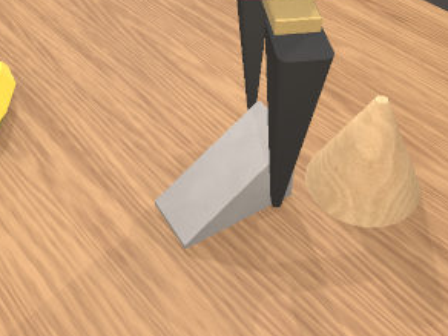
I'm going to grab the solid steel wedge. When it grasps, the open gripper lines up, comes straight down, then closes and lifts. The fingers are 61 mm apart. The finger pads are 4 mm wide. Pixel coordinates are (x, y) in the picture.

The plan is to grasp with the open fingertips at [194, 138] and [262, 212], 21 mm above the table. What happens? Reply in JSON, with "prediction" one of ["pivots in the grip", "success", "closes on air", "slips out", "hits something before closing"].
{"prediction": "success"}
